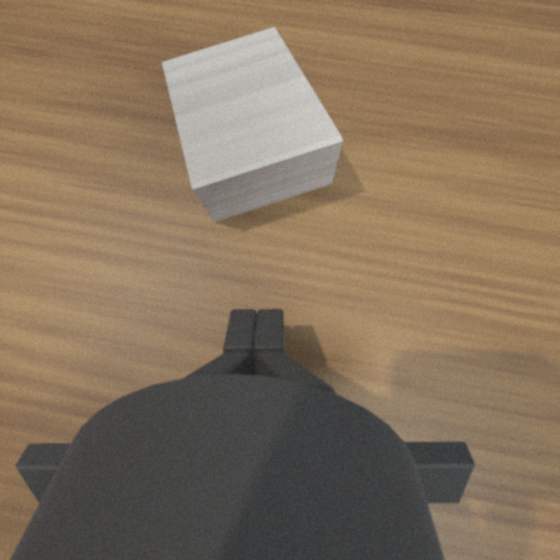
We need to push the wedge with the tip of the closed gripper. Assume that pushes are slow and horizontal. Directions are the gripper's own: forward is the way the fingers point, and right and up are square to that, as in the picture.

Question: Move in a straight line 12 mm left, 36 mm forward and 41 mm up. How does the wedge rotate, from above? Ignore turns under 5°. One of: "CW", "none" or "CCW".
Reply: CW
